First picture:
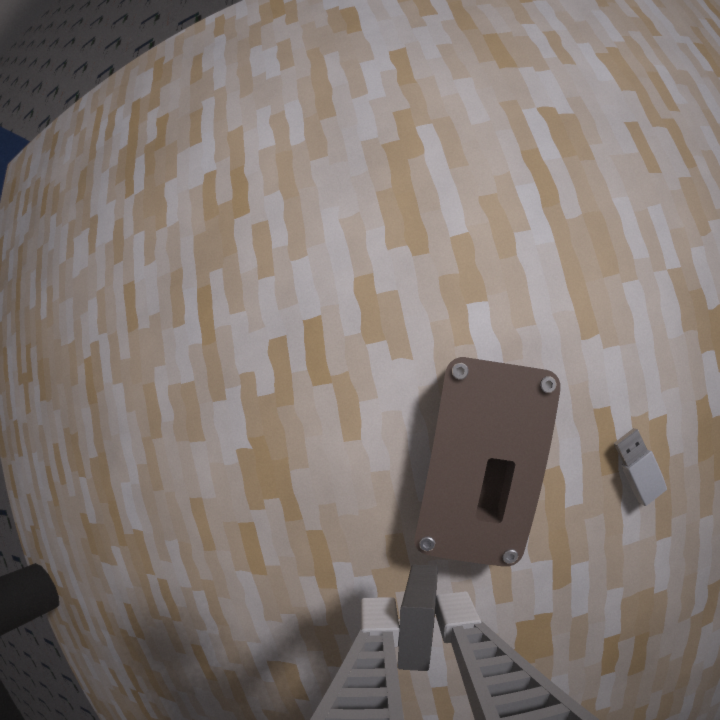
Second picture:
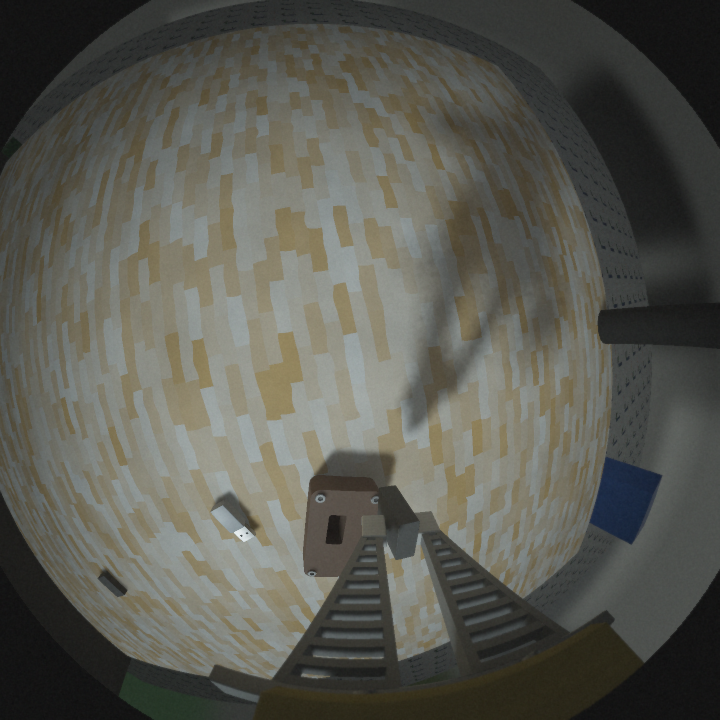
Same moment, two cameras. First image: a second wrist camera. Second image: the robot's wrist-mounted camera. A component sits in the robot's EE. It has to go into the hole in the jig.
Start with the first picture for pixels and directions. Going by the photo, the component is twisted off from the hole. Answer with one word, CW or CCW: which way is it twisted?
CCW

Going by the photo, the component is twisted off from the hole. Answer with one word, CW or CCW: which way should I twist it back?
CW

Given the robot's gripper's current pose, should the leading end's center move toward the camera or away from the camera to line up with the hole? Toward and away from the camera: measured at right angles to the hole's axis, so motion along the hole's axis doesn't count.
Toward

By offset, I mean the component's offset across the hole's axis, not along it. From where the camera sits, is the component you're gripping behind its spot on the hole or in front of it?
Behind

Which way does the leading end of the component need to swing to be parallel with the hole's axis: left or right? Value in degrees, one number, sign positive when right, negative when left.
+1

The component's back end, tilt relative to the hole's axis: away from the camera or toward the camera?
Toward

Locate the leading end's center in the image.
(423, 593)

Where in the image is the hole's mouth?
(495, 491)

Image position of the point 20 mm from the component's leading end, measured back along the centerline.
(418, 622)

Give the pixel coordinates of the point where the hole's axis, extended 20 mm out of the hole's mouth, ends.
(501, 508)

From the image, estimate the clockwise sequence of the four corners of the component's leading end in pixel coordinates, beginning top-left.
(411, 564), (438, 565), (434, 621), (408, 620)

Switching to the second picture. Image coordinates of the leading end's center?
(386, 504)

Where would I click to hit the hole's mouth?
(335, 530)

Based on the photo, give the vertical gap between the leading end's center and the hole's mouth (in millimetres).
23

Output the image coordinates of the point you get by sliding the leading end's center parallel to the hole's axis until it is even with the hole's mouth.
(374, 484)

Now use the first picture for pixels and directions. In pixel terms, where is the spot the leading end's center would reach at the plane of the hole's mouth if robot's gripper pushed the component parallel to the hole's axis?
(427, 566)

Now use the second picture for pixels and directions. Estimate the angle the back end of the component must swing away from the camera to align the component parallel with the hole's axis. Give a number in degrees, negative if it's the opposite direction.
-3

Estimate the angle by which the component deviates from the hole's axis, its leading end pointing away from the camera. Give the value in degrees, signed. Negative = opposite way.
-3

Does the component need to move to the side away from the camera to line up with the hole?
Yes

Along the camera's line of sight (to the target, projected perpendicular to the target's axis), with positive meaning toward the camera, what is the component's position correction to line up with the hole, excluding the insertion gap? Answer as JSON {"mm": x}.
{"mm": -25}
